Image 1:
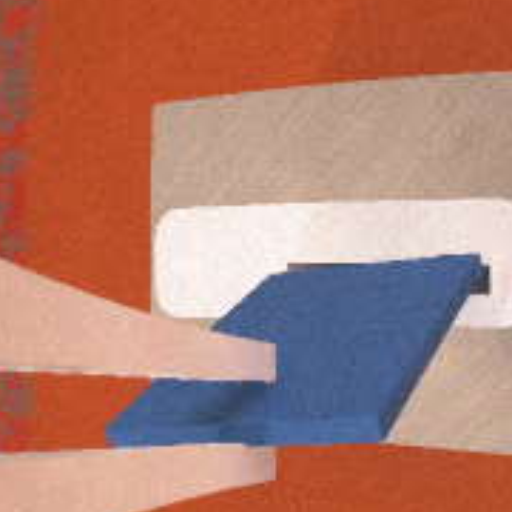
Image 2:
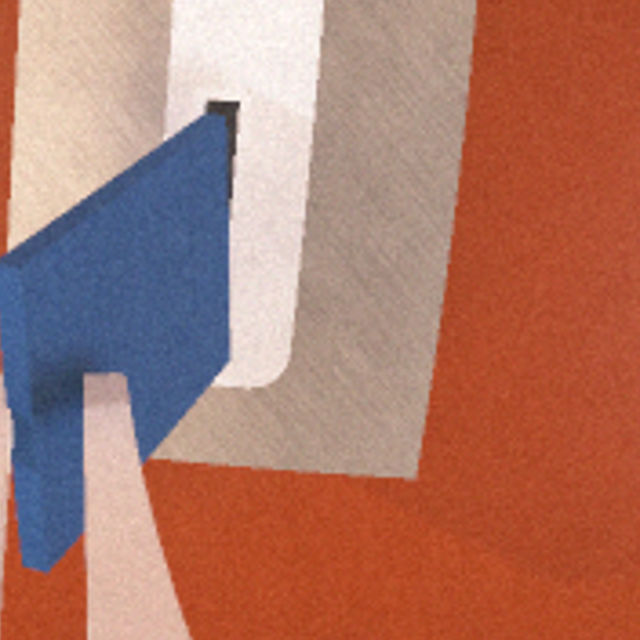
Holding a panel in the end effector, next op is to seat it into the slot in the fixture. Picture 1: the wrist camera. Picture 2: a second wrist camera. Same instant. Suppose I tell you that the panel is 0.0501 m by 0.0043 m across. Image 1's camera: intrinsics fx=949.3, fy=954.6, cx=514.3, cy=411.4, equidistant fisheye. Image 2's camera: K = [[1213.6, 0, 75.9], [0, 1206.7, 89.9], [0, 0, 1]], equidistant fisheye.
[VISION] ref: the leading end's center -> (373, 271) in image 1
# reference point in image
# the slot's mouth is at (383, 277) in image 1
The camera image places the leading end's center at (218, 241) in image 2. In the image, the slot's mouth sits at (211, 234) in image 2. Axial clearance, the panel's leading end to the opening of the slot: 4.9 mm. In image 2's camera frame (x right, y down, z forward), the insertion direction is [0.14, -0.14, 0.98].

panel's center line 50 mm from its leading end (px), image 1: (288, 369)
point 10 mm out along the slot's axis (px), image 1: (362, 278)
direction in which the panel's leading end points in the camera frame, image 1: [0.17, -0.47, 0.87]
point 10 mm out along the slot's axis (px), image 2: (209, 247)
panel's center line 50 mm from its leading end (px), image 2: (98, 356)
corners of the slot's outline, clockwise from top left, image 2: (204, 99), (239, 101), (216, 362), (183, 359)
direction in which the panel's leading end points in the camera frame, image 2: [0.47, -0.25, 0.85]
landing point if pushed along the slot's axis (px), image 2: (219, 234)
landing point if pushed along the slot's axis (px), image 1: (383, 271)
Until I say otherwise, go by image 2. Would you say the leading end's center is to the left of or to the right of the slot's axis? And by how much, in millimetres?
right, 1.5 mm
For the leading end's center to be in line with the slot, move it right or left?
left
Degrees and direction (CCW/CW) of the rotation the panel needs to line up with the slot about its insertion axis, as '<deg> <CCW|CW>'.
4 CW
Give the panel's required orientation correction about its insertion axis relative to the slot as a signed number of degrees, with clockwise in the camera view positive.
4°
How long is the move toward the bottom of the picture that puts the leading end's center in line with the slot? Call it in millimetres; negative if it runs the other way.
-0.1
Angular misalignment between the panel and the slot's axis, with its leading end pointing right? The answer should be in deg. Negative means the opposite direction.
+20
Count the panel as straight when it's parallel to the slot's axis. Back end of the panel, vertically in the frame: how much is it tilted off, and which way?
8°, down
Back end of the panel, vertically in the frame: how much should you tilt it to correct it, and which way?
8°, up
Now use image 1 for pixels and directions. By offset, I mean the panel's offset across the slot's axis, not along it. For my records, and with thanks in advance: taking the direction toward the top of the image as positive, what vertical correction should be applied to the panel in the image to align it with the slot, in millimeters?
-1.5 mm
